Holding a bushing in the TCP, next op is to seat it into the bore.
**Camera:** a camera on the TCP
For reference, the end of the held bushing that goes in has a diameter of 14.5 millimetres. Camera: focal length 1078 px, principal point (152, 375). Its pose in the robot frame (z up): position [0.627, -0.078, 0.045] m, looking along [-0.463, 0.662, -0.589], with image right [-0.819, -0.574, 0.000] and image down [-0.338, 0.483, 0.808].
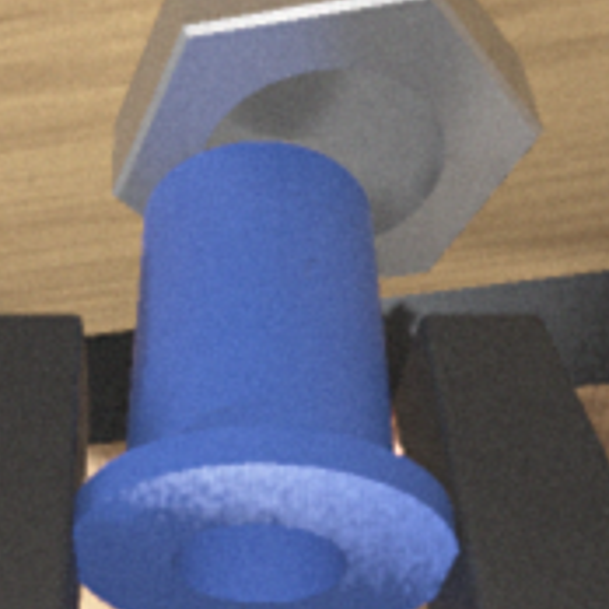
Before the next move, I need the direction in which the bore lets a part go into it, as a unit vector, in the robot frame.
[0.00, 0.00, -1.00]

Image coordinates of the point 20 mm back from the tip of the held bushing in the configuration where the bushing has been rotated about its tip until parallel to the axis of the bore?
(278, 505)

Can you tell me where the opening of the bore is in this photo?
(321, 168)

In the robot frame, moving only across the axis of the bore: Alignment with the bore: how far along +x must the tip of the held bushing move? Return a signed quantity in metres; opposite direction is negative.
-0.0003

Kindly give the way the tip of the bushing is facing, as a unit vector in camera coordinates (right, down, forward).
[0.05, -0.80, 0.59]

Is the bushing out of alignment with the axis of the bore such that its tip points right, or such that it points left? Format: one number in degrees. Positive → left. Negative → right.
-3

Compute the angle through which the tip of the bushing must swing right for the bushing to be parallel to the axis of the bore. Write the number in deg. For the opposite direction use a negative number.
-3

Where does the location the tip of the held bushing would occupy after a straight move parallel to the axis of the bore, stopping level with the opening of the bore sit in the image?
(256, 222)

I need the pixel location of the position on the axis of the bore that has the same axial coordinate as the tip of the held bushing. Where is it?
(322, 174)

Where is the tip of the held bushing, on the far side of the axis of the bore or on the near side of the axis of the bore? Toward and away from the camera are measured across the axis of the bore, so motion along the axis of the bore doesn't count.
Far side

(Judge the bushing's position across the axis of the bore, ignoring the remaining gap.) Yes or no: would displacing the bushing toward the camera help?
Yes

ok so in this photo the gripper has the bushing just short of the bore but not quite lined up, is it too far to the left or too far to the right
too far to the left

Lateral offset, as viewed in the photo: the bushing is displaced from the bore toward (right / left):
Left

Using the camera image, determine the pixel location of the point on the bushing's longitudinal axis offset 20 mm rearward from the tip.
(258, 503)

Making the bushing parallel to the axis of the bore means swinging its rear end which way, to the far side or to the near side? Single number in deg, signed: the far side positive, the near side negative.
1

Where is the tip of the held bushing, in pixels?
(256, 228)

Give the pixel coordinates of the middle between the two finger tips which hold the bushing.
(246, 364)
